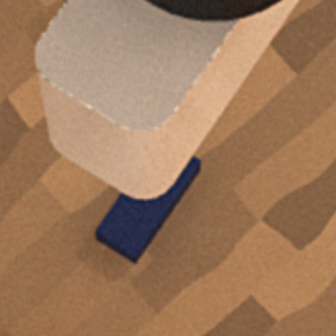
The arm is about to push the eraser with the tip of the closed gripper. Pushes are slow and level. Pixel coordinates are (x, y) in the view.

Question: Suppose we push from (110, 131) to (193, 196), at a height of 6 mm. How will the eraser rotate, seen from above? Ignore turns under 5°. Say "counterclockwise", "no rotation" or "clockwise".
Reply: clockwise
